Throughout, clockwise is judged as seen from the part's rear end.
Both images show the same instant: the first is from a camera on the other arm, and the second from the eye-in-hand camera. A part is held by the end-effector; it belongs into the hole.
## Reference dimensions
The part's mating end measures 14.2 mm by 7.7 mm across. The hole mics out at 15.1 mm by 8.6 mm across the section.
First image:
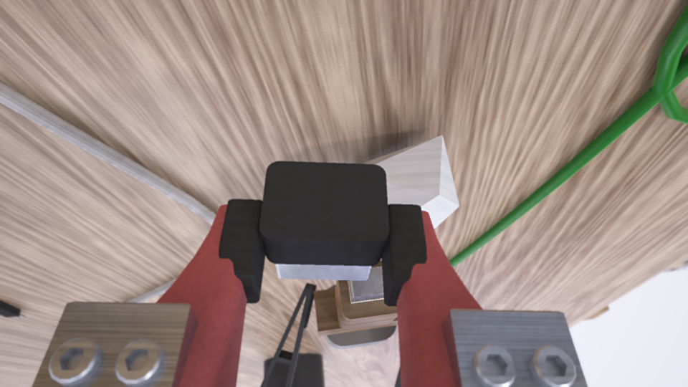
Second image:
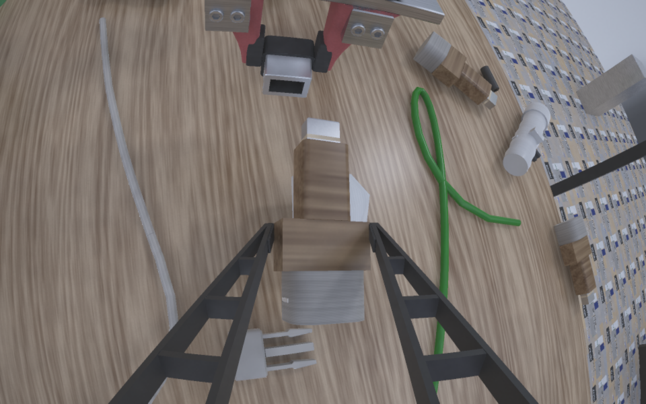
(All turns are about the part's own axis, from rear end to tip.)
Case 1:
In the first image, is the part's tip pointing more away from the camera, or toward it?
toward

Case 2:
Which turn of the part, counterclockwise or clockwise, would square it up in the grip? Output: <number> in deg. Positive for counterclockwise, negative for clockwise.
21

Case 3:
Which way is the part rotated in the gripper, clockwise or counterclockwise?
clockwise
